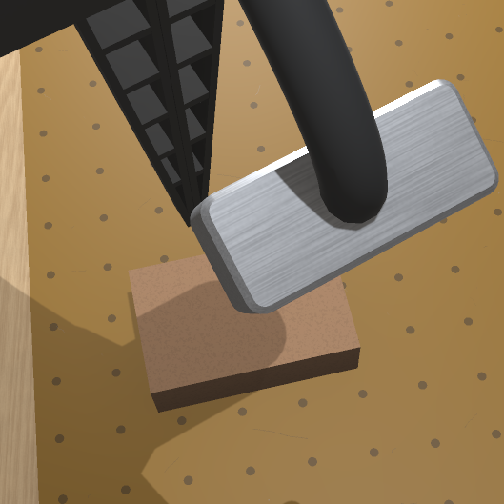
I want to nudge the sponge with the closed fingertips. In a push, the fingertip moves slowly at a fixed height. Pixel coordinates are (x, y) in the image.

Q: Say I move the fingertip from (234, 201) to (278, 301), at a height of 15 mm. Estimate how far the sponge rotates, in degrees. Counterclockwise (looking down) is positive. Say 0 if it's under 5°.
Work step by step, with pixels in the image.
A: In the image, it goes mostly down.
The center of mass is at (243, 319).
The push's line passes right of the center of mass.
Pushing down, right of the center of mass, turns it clockwise.
Answer: -23
